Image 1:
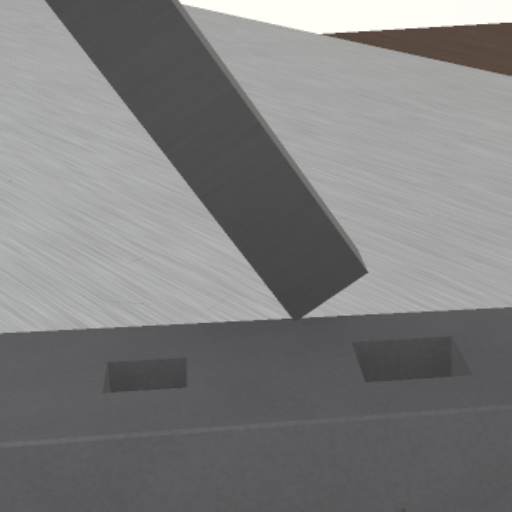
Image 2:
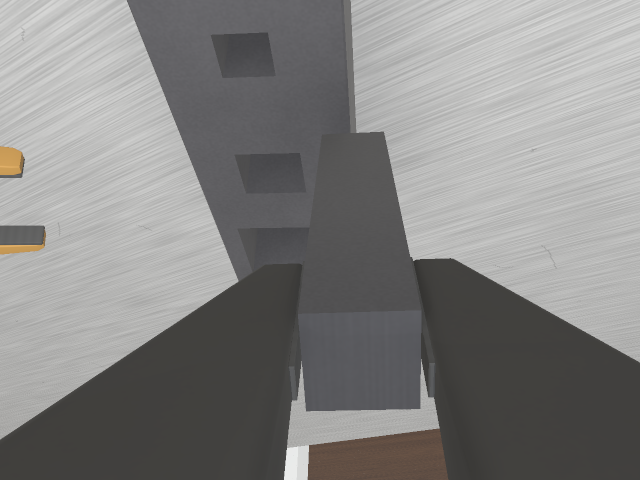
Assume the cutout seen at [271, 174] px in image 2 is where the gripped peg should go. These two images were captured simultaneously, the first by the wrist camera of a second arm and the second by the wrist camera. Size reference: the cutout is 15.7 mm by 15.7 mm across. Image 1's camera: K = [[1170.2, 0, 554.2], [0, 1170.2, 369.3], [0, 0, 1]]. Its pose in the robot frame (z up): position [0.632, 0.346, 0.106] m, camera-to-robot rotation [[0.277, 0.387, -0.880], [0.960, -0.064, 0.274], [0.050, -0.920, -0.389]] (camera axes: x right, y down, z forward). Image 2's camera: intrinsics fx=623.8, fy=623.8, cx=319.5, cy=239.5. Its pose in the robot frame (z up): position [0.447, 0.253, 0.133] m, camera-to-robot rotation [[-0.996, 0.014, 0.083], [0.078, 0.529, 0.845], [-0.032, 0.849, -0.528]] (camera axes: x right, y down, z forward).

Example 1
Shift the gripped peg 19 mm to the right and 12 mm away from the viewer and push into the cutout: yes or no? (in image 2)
No. That move goes the wrong way. Swing the gripped peg's rear end 2 deg to the right and 33 deg away from the viewer, pivoting on its leading end. Shift the gripped peg 19 mm to the left and 12 mm away from the viewer. Then guide it straight in.
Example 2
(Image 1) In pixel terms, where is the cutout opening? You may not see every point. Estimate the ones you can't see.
(410, 358)
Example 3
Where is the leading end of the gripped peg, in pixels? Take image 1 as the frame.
(327, 284)
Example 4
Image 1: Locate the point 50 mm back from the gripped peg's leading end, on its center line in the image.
(122, 9)
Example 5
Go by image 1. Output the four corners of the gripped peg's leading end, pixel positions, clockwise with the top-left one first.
(289, 295), (357, 249), (368, 272), (294, 322)
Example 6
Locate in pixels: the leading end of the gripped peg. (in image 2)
(353, 162)
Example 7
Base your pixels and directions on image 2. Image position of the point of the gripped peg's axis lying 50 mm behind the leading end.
(357, 262)
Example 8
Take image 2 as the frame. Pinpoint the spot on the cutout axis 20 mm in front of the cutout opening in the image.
(265, 243)
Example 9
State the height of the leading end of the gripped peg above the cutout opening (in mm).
5 mm
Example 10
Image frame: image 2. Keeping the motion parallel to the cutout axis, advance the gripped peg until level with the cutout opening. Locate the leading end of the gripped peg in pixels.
(354, 145)
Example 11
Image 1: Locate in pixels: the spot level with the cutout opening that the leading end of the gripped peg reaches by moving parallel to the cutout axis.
(328, 314)
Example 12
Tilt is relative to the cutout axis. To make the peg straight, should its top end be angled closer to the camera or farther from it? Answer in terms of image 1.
It should be angled farther from the camera.
